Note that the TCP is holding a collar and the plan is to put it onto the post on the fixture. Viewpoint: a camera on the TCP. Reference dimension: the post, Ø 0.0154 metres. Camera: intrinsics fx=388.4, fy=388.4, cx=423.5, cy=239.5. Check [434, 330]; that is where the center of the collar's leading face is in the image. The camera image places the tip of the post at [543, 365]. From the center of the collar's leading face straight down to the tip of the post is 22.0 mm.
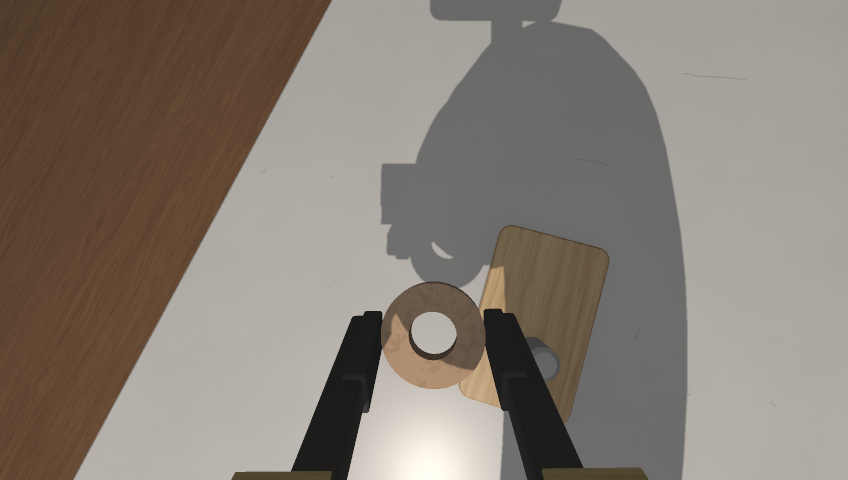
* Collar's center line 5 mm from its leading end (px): [433, 333]
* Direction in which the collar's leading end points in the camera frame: [0.08, 0.03, 1.00]
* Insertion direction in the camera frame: [0.08, 0.07, 0.99]
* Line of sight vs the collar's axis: 12 degrees
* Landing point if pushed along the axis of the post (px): [436, 323]
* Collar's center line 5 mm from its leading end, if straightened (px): [433, 333]
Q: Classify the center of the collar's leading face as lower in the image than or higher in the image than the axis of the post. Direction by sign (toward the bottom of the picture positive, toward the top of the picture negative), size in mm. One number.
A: -18.1
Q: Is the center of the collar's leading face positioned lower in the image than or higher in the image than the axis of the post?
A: Higher
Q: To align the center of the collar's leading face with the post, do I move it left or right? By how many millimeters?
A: 47.7 mm right
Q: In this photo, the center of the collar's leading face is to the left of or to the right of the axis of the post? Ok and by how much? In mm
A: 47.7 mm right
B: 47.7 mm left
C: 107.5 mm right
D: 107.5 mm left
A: B
